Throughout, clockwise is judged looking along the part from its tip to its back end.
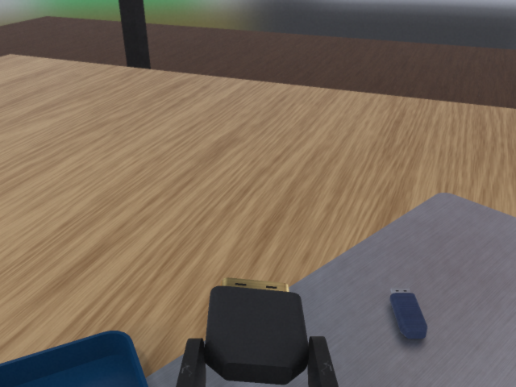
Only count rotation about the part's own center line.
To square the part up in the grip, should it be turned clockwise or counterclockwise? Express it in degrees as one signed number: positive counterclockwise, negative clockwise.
-8
